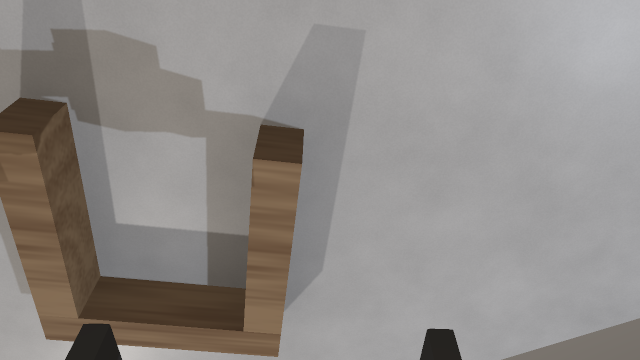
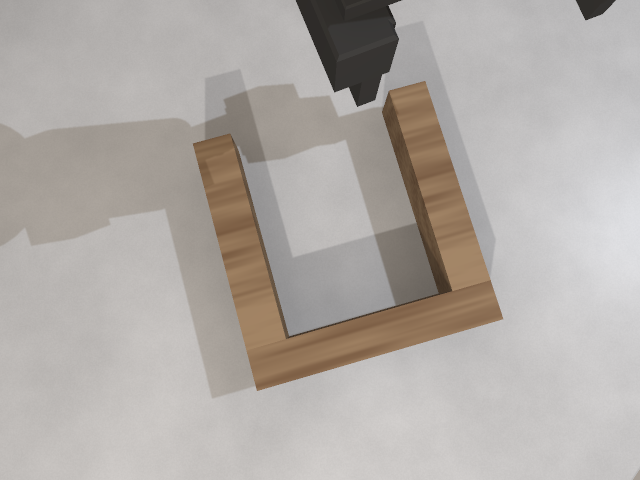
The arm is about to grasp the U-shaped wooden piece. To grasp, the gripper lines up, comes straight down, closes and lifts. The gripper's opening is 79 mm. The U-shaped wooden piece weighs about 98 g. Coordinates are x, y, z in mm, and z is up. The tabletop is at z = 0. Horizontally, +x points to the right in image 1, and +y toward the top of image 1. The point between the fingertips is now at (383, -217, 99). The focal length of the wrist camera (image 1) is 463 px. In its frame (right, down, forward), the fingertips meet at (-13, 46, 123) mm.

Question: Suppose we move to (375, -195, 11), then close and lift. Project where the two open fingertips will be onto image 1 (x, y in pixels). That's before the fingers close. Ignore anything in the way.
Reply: (165, 121) and (365, 125)

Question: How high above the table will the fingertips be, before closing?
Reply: 11 mm

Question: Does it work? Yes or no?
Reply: Yes
